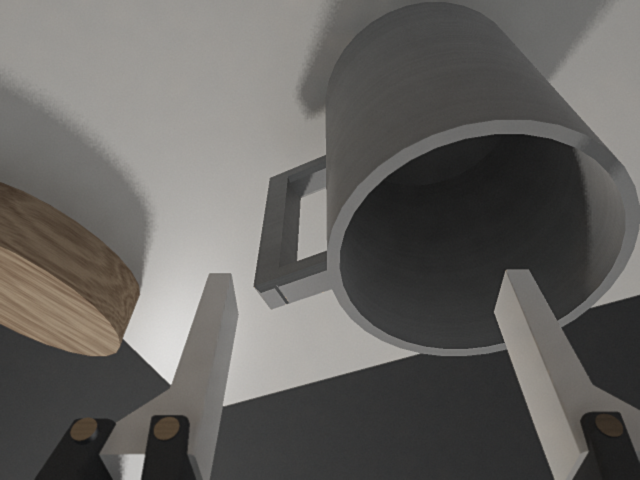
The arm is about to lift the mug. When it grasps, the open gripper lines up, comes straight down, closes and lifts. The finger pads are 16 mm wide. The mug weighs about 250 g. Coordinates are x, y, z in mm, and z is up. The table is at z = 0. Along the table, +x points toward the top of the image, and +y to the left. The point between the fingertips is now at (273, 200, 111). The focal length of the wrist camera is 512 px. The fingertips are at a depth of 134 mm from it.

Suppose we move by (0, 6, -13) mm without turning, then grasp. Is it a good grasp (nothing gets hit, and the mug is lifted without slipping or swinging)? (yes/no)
yes

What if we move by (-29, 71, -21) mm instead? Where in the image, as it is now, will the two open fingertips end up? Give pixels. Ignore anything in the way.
(38, 311) and (246, 308)

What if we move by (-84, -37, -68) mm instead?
(352, 320) and (500, 319)
